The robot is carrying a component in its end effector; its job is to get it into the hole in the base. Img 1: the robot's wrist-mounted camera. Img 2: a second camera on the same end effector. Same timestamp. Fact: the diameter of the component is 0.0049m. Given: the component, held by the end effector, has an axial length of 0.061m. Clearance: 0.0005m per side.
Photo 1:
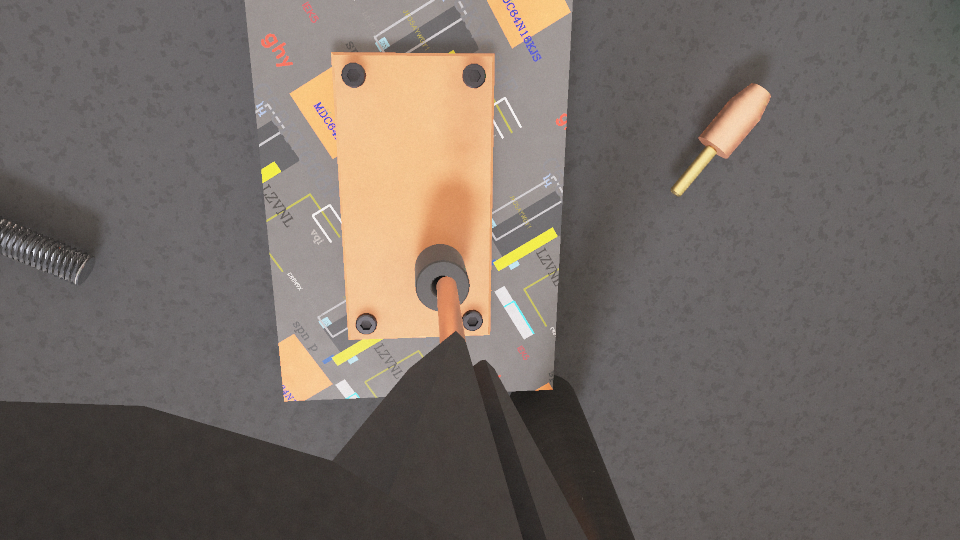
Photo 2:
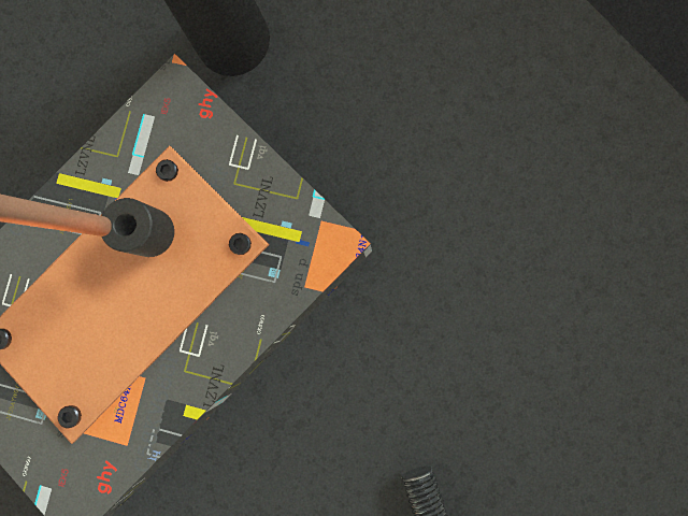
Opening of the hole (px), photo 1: (442, 286)
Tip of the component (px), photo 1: (446, 286)
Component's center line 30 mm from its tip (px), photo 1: (451, 329)
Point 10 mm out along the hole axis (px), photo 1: (444, 300)
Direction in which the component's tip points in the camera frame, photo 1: [-0.07, -0.26, 0.96]
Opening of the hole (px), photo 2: (124, 224)
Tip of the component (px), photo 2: (101, 226)
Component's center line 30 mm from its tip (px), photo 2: (21, 211)
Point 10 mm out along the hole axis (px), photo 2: (105, 218)
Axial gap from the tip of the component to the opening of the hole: 7.3 mm
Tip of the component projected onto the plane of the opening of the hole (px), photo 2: (116, 230)
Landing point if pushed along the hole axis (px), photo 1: (444, 276)
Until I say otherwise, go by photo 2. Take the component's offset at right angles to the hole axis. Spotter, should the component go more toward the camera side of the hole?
Yes
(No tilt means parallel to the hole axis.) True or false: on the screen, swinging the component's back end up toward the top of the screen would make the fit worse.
False
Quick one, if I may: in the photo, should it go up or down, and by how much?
Up, 2.1 mm
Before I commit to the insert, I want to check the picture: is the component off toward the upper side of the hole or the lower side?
It's off toward the lower side in the picture.
